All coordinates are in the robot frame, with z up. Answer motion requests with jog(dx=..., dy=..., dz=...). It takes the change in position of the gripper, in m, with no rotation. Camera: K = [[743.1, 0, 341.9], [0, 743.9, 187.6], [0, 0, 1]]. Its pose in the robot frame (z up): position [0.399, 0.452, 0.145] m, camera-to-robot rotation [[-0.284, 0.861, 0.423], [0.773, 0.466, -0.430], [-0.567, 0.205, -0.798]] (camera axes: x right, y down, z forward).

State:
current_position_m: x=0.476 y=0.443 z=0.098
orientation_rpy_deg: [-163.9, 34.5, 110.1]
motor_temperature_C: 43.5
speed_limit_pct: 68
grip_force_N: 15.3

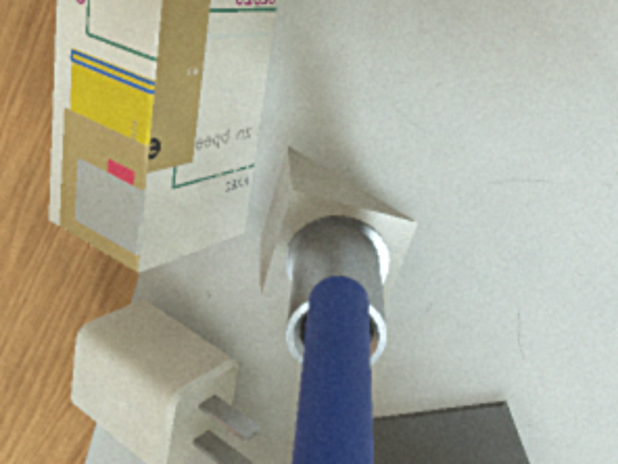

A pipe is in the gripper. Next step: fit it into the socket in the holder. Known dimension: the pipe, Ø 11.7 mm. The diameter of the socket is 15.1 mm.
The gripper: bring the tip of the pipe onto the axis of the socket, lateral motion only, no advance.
jog(dx=0.009, dy=0.002, dz=-0.001)
